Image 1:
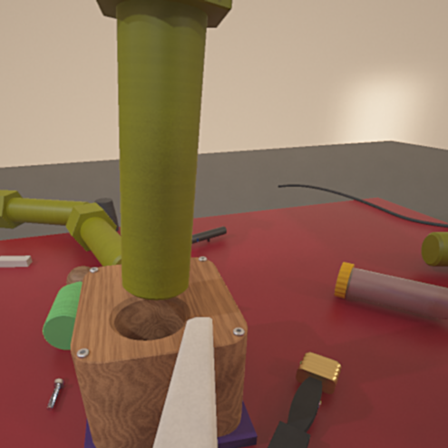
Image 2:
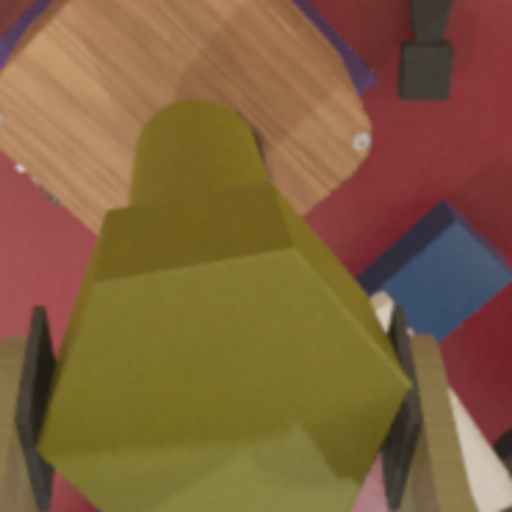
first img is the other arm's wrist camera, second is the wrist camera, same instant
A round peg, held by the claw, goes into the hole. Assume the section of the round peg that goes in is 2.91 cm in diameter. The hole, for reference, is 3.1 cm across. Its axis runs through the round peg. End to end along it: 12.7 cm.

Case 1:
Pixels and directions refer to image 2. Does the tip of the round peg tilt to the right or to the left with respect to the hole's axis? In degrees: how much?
left, 2 degrees
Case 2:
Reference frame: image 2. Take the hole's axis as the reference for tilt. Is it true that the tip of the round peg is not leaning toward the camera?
Yes
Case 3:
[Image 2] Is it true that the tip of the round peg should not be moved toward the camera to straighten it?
No
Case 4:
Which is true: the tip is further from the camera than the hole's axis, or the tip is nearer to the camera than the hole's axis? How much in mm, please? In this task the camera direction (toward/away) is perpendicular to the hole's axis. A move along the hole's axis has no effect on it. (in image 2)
nearer, 7.6 mm
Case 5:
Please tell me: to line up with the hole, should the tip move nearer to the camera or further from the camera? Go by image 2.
further
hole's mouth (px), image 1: (150, 314)
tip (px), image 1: (155, 286)
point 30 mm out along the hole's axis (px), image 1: (144, 251)
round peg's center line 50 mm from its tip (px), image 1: (158, 168)
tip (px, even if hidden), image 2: (195, 157)
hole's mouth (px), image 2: (204, 173)
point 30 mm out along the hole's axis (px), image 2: (205, 222)
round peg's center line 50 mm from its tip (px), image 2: (202, 222)
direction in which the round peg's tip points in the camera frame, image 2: [-0.05, -0.39, 0.92]
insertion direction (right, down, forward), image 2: [-0.01, -0.48, 0.88]
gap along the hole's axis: 9.6 mm
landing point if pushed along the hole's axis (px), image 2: (195, 144)
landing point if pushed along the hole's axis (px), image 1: (157, 304)
